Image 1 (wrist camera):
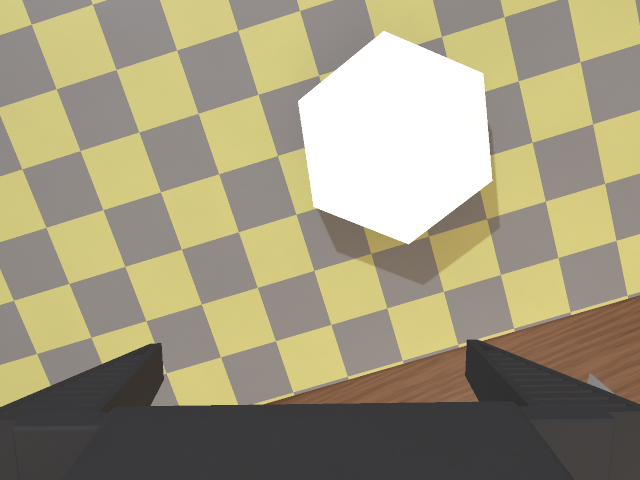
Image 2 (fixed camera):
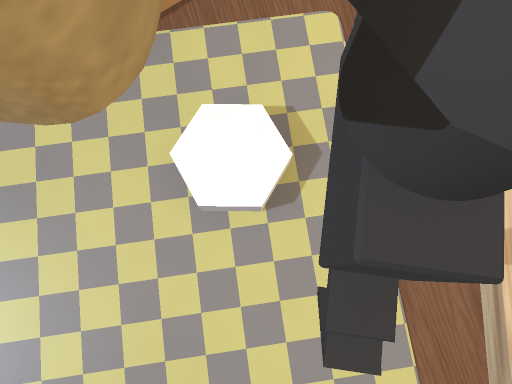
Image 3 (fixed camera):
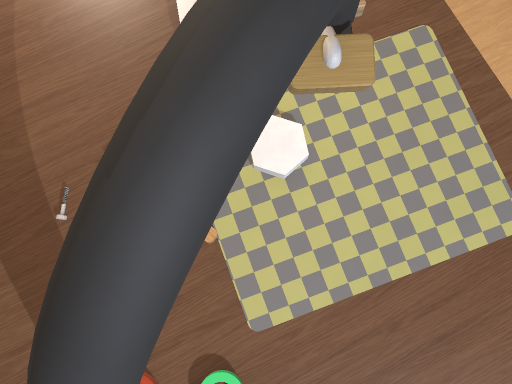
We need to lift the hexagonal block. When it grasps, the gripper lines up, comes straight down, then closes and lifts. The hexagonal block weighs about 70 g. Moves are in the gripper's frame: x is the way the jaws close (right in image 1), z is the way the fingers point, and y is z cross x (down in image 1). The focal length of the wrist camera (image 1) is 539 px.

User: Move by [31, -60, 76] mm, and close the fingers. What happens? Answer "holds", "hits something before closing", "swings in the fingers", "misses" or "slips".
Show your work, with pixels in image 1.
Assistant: Open fingertips: [282, 142] and [496, 140]
Their height above the table: 6 mm
Way in: clear.
The fingers overlap it by 13 mm from their tips.
Width at the pads: 71 mm
Once gripped, the pads press on it about 10° from head-on.
Weight: about 70 g
Center of mass: [393, 141], 2 mm horizontally from the middle of where it's gripped
The pads can hold that.
Answer: holds

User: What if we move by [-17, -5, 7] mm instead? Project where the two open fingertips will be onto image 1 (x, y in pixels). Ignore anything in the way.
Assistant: [109, 337] and [403, 333]

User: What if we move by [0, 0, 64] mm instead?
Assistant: [206, 296] and [421, 294]

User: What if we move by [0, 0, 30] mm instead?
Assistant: [187, 324] and [441, 321]

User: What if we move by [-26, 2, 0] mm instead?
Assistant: [70, 367] and [374, 364]
